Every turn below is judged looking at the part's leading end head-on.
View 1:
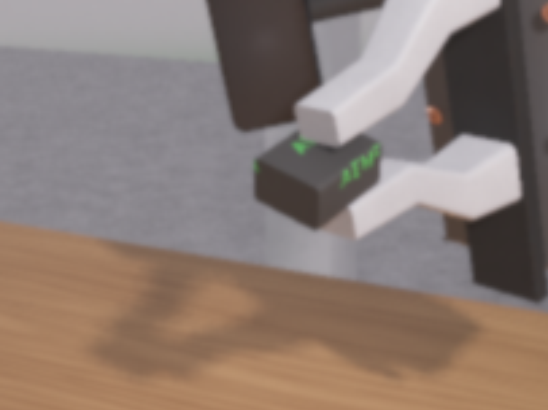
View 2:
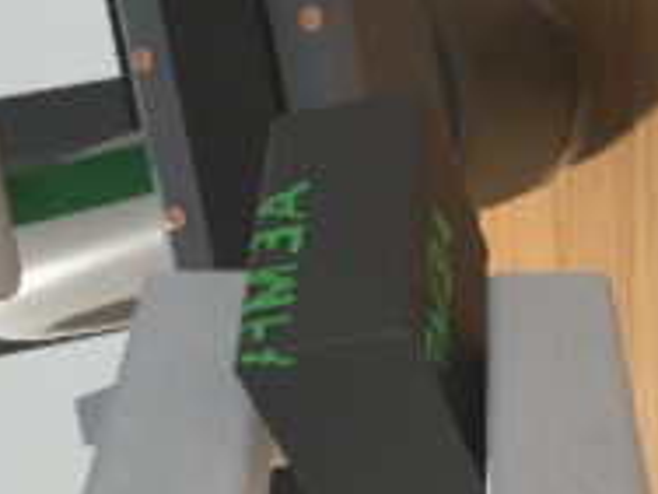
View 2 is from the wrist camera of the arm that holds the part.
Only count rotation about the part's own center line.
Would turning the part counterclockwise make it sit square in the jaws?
yes
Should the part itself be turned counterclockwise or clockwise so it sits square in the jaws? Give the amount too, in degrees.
16 degrees counterclockwise
